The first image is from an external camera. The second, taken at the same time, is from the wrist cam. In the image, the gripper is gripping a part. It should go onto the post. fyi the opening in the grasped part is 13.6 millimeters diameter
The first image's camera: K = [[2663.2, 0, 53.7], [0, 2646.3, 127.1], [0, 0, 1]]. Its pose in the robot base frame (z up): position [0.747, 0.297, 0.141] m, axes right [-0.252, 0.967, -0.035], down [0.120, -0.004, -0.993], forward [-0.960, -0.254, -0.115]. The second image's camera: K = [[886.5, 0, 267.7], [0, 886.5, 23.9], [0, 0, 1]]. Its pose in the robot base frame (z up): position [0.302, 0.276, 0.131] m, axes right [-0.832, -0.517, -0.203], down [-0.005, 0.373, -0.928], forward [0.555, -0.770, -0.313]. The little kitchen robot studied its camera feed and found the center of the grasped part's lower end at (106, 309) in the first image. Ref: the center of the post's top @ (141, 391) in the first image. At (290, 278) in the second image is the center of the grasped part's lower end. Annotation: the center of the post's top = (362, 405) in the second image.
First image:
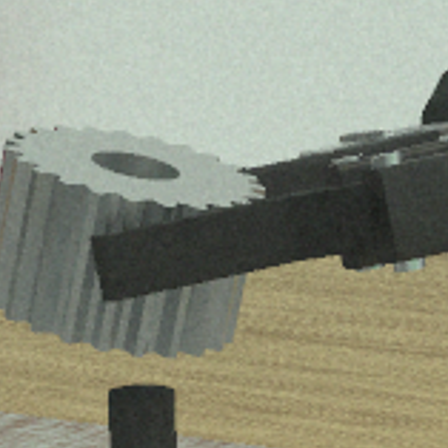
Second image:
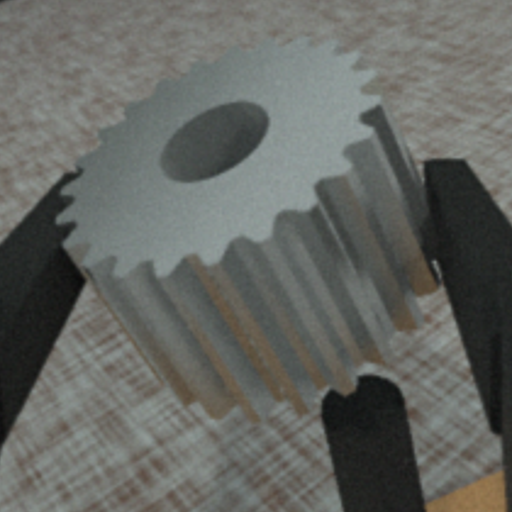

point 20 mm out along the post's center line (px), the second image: (332, 267)
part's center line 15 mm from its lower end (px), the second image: (242, 191)
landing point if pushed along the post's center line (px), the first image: (109, 403)
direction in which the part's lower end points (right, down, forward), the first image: [-0.18, 0.95, 0.25]
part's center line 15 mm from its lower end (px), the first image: (125, 216)
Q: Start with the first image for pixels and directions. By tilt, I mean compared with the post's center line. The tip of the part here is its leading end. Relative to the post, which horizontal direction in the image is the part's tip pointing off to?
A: Left
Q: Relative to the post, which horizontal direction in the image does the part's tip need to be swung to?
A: Right
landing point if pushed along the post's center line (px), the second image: (312, 372)
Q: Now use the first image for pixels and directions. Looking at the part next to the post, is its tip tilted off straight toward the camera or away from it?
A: Its tip is tilted off away from the camera.
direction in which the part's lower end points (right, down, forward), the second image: [0.39, 0.81, 0.45]
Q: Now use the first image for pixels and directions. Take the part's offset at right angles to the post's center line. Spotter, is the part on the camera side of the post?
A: Yes
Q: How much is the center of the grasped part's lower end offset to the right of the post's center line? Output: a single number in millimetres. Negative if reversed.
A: -4.9
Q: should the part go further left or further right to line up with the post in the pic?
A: further right
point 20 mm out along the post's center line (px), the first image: (137, 264)
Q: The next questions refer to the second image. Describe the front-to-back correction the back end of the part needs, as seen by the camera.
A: Leaning away from the camera
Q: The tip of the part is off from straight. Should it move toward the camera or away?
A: toward
